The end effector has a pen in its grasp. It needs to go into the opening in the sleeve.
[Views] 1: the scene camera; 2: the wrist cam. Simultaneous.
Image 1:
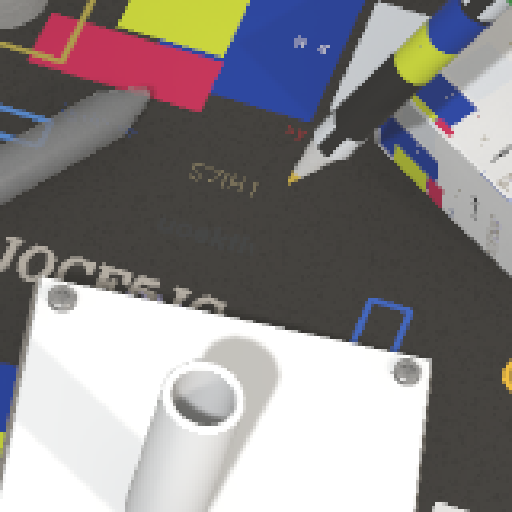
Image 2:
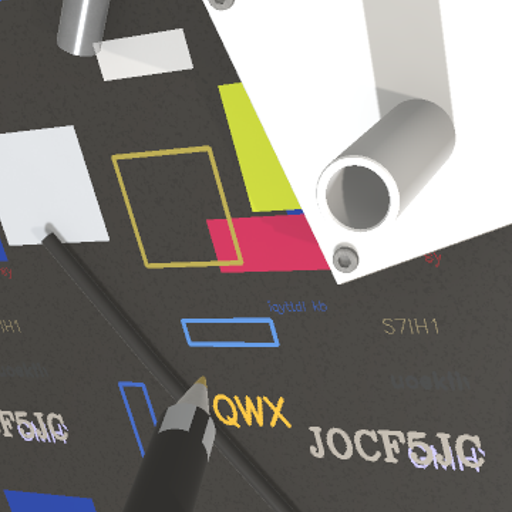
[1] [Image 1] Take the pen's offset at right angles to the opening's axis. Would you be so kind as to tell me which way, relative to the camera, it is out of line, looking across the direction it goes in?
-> Toward the camera
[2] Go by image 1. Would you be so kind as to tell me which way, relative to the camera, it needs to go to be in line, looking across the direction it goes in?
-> Away from the camera
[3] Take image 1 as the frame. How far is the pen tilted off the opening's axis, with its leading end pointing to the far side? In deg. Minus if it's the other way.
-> 2
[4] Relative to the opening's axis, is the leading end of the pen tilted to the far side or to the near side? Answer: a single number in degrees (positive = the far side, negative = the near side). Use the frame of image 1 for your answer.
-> 2
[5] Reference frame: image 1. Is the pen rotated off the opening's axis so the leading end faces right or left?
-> left
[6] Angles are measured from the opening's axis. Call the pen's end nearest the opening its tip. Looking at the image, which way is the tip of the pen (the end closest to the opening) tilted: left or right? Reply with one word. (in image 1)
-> left
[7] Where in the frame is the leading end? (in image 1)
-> (289, 181)
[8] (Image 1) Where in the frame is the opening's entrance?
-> (204, 395)
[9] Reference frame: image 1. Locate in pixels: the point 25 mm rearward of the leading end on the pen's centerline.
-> (354, 120)
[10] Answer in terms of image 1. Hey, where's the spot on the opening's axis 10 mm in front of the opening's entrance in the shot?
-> (212, 370)
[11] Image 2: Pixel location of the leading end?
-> (203, 378)
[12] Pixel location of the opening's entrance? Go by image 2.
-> (356, 198)
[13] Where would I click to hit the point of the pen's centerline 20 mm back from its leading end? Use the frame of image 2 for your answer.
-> (182, 441)
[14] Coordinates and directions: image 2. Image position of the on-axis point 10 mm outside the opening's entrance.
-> (341, 213)
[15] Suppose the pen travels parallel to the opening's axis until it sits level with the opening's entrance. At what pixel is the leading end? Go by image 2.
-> (368, 205)
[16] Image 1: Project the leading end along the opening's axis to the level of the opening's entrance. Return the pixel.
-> (210, 406)
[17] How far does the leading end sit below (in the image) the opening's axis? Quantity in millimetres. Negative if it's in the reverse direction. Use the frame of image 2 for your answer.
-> 1
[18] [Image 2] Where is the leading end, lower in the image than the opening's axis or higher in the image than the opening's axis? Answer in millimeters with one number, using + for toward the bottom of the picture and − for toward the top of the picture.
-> 1
